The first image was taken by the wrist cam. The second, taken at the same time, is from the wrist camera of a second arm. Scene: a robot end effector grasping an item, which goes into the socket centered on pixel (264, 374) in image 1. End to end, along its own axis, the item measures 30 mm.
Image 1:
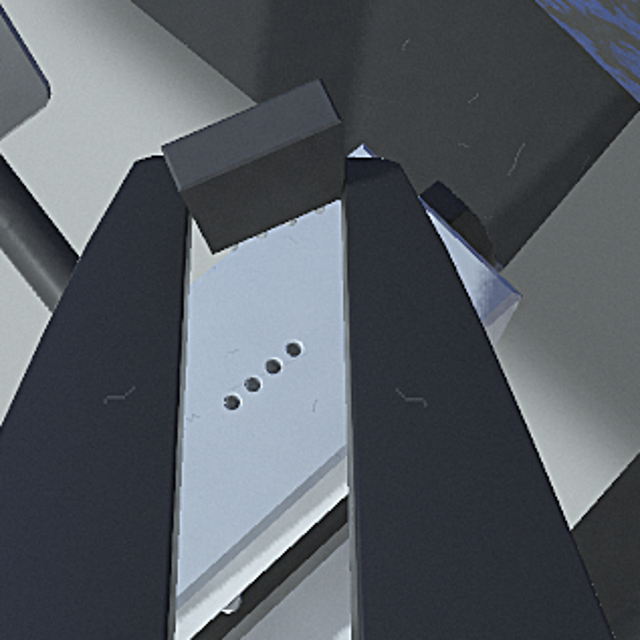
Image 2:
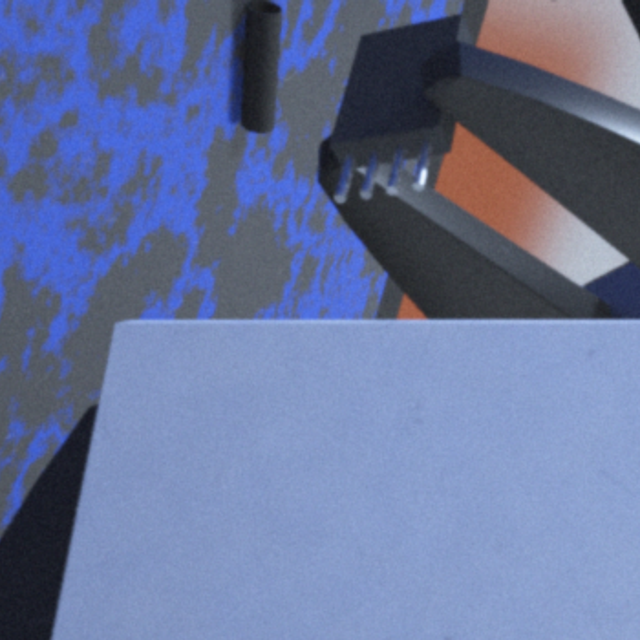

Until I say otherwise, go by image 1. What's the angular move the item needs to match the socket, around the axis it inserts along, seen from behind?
18 degrees counterclockwise
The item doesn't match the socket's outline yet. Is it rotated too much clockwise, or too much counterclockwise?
It's rotated too much clockwise.
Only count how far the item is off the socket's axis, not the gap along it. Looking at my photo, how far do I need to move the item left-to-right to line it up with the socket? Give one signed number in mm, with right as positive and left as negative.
-3.0 mm
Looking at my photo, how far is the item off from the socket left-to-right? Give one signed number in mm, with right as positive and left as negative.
+3.0 mm
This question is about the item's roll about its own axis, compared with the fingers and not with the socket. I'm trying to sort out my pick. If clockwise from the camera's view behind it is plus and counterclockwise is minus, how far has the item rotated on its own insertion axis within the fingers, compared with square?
-24°
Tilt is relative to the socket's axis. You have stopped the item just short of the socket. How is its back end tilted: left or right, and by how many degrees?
Left, 3°
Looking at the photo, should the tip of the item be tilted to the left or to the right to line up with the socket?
To the left.
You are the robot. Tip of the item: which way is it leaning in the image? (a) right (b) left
a
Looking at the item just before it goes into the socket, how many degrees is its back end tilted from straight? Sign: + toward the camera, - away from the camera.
+8°
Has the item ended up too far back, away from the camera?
Yes
